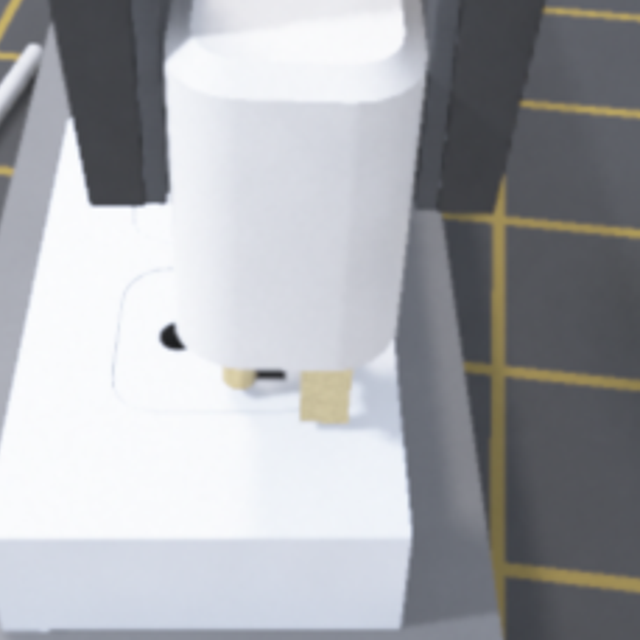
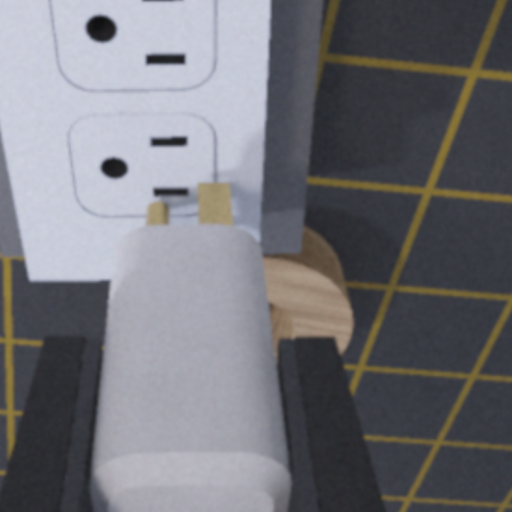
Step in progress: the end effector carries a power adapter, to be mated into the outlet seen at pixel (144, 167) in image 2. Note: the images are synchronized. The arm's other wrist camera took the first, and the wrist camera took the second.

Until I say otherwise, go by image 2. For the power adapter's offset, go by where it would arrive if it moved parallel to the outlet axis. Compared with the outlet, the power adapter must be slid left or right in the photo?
Left

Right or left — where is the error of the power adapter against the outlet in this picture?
Right

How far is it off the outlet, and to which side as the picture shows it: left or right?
9 mm to the right

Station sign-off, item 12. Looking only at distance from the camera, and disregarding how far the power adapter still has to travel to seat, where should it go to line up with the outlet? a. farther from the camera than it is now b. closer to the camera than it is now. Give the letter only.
b

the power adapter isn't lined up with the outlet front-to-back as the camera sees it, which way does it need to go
forward, toward the camera
